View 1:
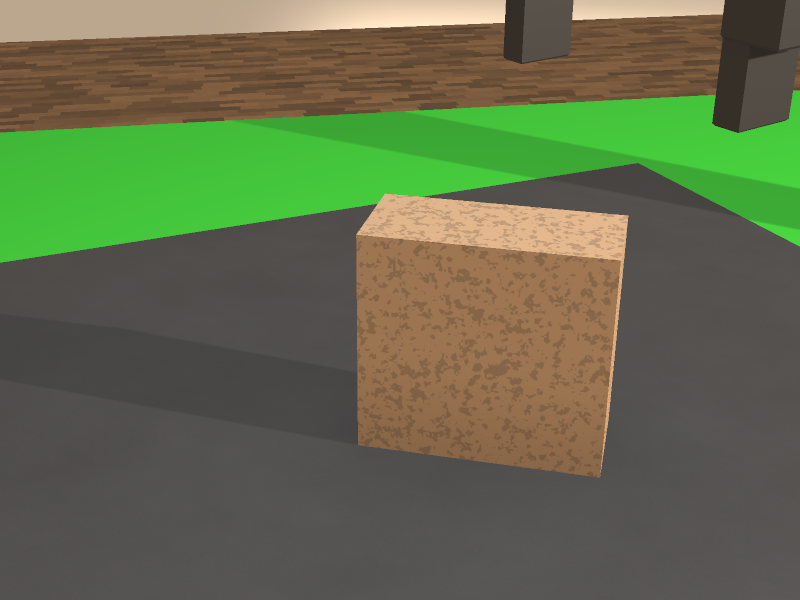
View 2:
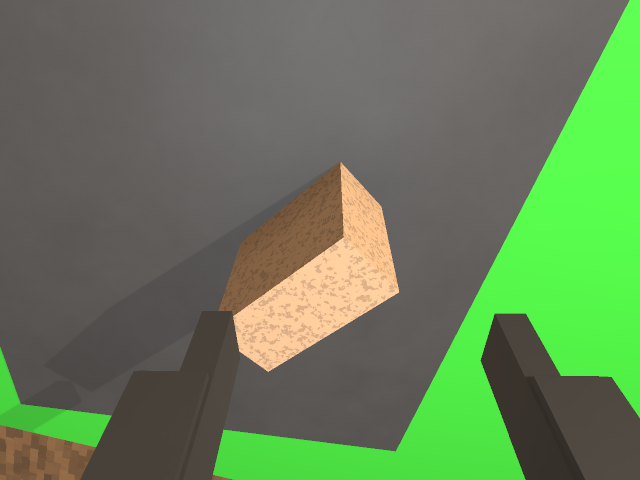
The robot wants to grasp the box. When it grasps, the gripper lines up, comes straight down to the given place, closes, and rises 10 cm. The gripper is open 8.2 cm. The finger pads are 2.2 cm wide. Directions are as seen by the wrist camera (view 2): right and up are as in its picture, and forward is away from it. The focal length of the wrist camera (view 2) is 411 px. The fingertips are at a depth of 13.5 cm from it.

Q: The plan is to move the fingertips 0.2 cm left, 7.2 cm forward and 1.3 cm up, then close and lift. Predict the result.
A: A finger hits the box on the way in.

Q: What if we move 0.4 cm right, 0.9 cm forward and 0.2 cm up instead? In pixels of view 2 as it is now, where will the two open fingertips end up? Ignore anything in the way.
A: (254, 322) and (487, 324)
